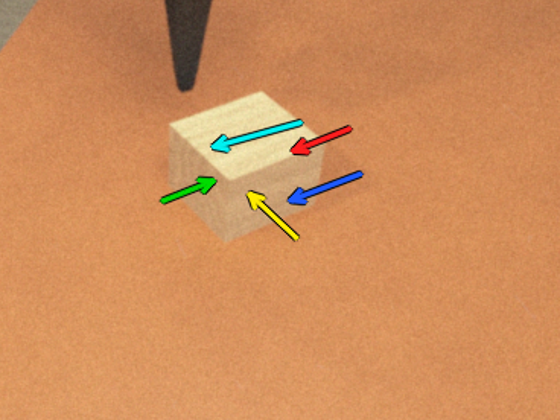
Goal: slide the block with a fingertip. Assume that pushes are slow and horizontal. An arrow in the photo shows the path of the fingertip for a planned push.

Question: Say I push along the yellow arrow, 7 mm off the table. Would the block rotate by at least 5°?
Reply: No.
